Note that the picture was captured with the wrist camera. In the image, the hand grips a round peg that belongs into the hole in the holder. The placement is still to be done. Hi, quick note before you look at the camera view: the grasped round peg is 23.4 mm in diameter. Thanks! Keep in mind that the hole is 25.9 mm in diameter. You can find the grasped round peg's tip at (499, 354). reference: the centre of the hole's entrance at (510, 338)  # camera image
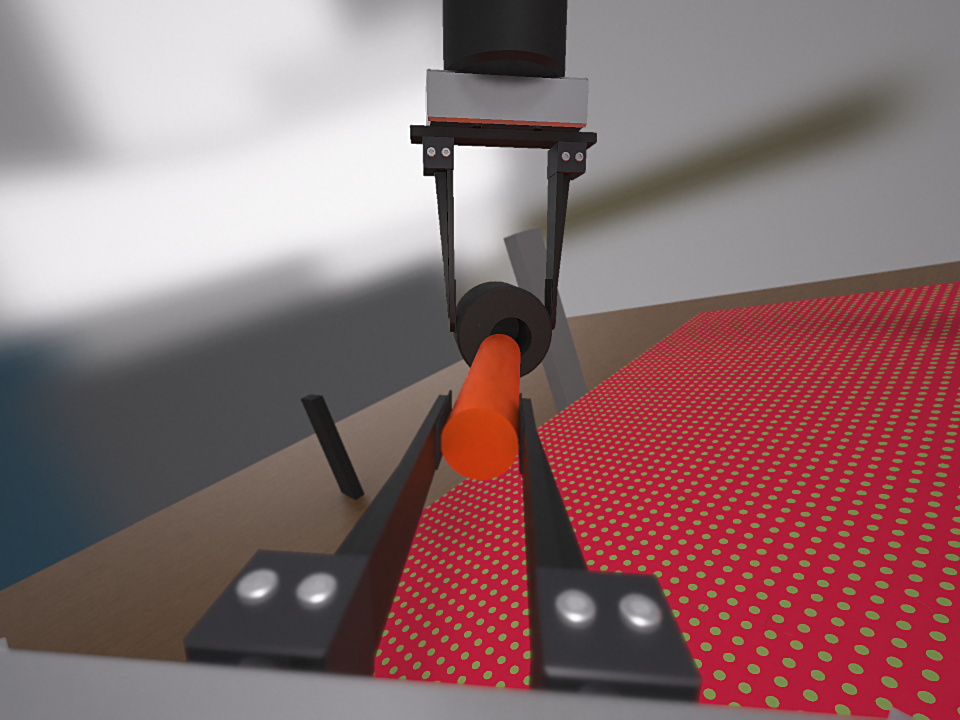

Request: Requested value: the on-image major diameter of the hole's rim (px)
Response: 43 px
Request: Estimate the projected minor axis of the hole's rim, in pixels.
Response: 41 px
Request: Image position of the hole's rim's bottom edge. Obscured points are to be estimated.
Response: (510, 359)
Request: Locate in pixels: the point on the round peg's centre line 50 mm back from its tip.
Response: (493, 380)
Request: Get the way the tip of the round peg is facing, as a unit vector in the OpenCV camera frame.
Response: [0.09, -0.24, 0.97]
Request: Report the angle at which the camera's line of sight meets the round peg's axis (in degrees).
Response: 14°
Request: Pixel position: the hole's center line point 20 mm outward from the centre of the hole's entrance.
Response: (517, 345)
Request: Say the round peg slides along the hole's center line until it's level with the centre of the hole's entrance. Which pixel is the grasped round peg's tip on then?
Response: (492, 346)
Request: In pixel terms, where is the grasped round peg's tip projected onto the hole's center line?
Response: (518, 346)
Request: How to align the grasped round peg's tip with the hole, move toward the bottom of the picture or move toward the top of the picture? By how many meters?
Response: up, 0.0045 m
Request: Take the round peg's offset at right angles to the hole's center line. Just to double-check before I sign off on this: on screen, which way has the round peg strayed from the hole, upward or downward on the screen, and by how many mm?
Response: Downward, 4.5 mm
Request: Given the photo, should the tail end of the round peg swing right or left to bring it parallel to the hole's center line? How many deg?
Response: right, 13°
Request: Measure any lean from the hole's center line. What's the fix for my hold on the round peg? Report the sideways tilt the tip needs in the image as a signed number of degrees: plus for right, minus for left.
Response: -13°
